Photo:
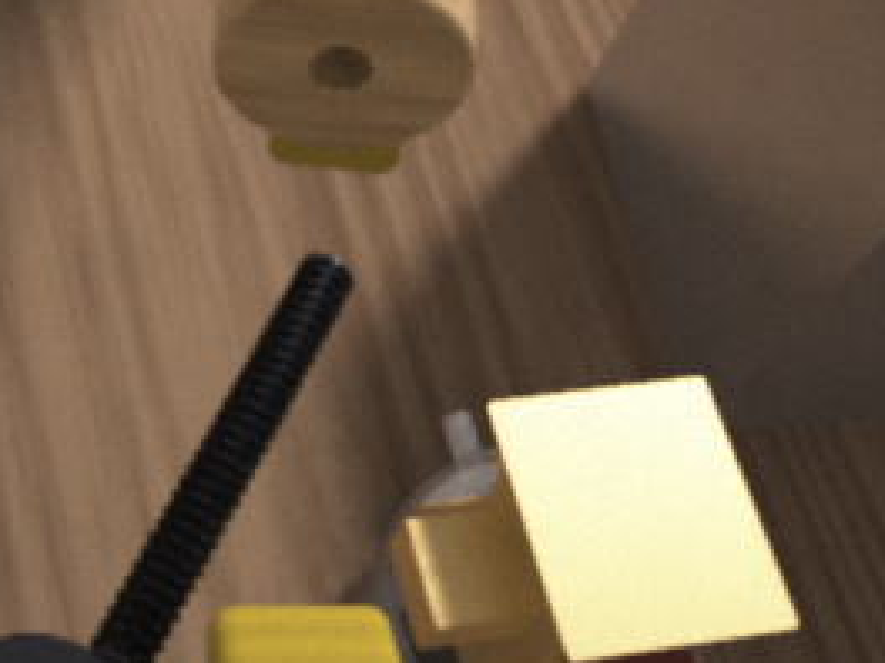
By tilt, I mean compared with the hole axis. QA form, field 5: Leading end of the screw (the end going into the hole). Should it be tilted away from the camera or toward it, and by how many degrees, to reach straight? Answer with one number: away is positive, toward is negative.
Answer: -4°

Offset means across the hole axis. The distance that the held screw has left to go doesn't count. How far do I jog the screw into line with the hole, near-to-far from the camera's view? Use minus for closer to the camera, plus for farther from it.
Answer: -1 mm

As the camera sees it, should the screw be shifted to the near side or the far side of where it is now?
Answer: the near side

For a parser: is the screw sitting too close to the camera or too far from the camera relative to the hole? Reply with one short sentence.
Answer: It is too far from the camera.

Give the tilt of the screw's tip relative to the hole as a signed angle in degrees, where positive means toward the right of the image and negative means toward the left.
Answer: +19°
